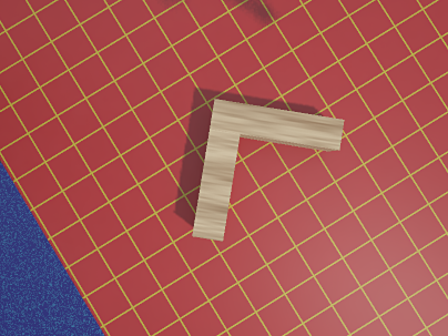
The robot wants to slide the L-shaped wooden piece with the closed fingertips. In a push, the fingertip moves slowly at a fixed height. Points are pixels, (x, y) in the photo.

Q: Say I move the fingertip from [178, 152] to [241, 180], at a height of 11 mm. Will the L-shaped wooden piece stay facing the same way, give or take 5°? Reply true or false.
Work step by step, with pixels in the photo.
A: In the photo, it goes mostly right.
The center of mass is at [248, 152].
The push's line passes below the center of mass.
Pushing right, below the center of mass, turns it counterclockwise.
Answer: false
